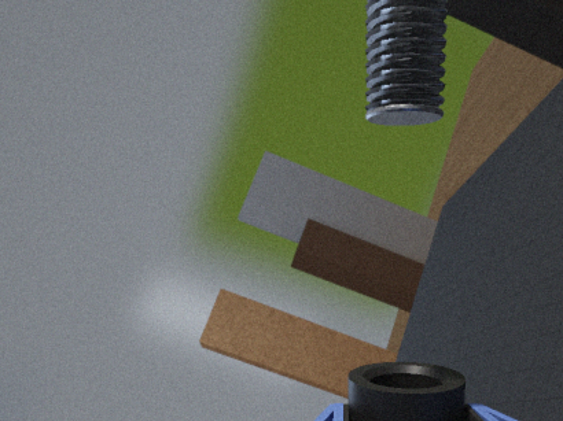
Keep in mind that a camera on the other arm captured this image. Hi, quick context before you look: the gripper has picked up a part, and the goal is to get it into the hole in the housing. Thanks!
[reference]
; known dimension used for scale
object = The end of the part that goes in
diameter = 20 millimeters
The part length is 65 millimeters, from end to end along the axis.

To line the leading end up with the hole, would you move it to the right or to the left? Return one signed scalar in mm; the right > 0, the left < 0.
2
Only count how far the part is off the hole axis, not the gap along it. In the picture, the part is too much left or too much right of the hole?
Too much left
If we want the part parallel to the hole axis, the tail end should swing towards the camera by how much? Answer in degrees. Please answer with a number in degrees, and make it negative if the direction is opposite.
-2
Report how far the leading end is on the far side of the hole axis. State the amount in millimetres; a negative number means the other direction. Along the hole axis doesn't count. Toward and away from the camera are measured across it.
-6
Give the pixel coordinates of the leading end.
(404,119)
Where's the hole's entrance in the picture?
(405,375)
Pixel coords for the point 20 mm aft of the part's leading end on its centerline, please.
(406,30)
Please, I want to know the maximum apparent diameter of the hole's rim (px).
73 px
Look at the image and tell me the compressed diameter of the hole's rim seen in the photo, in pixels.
20 px
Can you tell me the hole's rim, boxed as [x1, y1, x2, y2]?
[369, 366, 442, 386]
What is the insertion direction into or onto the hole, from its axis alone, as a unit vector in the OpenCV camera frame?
[0.00, 0.98, 0.18]
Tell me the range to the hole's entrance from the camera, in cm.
14.6 cm
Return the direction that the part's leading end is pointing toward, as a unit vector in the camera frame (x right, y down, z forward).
[0.01, 0.98, 0.21]
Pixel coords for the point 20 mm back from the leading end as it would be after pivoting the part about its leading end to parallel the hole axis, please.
(406,31)
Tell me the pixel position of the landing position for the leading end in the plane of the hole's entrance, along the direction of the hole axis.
(398,381)
